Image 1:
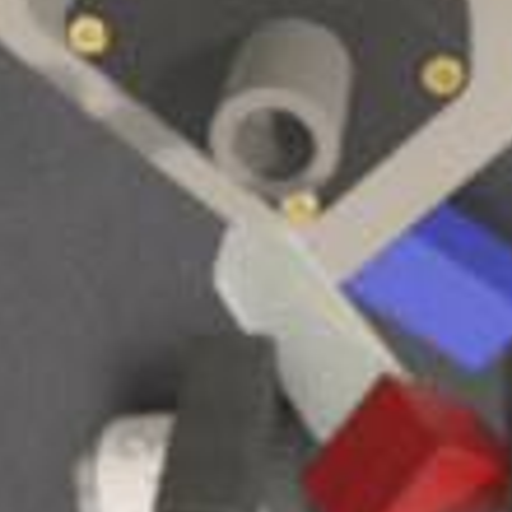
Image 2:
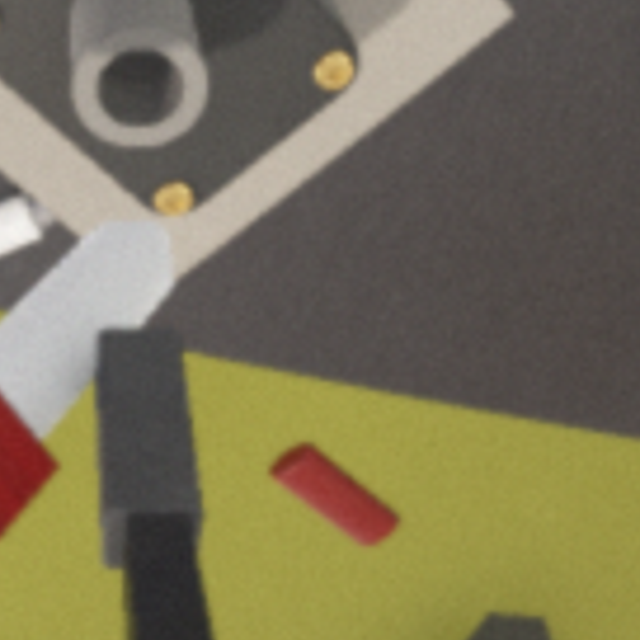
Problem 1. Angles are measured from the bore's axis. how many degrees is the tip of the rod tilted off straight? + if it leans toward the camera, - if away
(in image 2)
-6°
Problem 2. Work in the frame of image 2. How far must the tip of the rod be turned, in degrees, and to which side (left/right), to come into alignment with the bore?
30 degrees, left
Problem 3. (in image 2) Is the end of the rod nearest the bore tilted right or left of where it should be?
right
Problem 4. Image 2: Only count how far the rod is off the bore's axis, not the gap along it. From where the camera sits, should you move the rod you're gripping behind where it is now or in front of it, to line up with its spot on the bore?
In front
